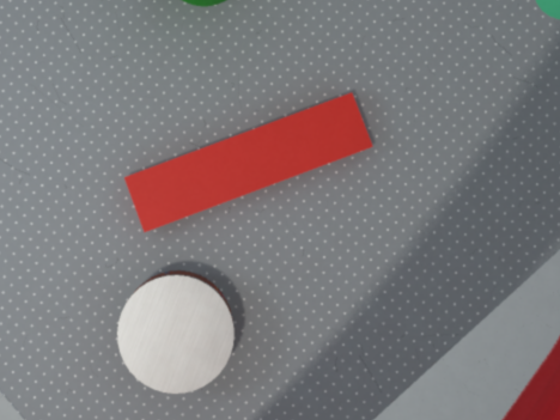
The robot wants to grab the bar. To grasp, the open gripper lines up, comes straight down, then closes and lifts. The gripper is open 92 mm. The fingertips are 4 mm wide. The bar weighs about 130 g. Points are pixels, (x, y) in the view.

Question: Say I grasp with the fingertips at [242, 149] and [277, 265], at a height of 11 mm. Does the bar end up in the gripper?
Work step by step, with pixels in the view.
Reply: Way in: a finger hits the bar at [239, 148].
Answer: No
